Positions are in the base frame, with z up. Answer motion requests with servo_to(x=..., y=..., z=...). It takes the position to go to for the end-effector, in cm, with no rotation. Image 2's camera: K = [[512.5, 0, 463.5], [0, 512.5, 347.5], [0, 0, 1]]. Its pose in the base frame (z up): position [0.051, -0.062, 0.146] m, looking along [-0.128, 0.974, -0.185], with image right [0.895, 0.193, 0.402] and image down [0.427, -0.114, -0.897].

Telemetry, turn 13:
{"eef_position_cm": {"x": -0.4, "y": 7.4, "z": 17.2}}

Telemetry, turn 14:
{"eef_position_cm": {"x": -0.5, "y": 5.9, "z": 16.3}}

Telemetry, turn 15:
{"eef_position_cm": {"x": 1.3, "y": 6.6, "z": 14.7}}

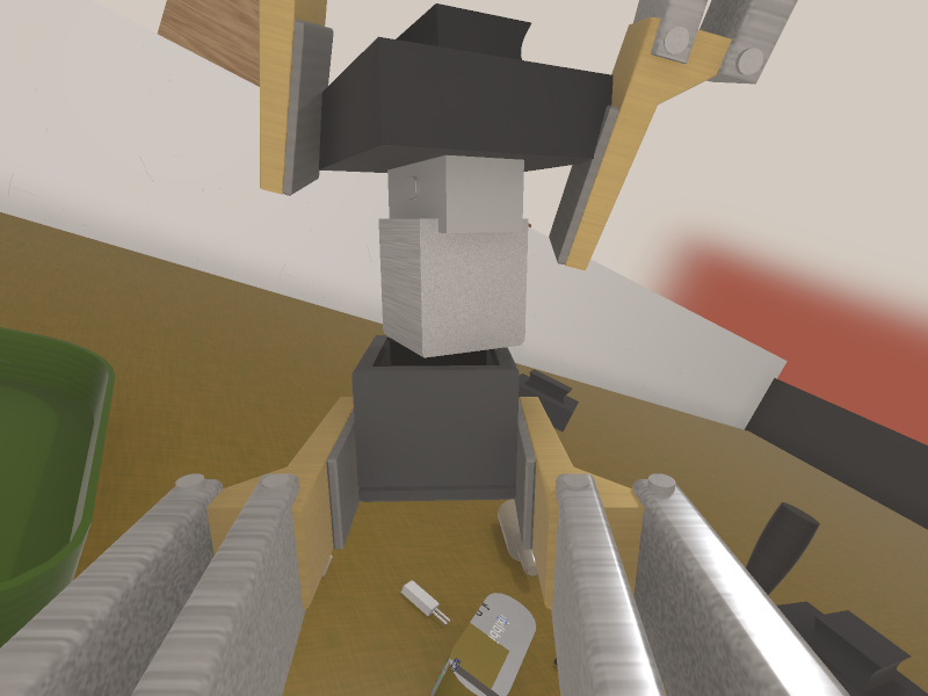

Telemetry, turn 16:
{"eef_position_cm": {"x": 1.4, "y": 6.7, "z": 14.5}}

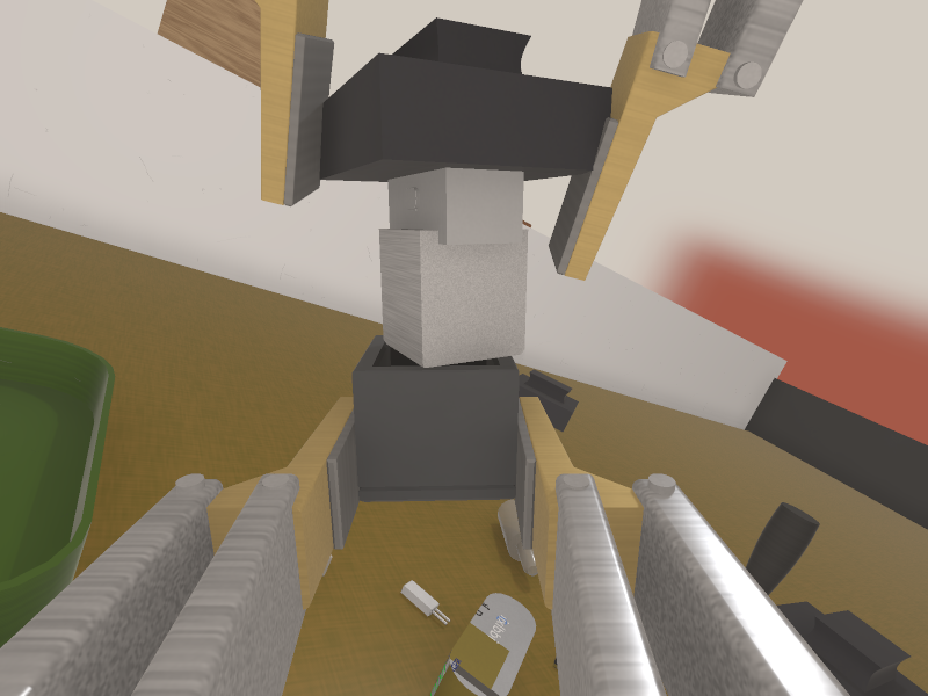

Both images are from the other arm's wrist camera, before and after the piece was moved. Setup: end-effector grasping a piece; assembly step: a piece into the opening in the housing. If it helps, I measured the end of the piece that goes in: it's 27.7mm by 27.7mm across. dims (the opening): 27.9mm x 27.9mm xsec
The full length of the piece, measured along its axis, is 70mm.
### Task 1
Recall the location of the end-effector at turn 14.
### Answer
{"x": -0.5, "y": 5.9, "z": 16.3}
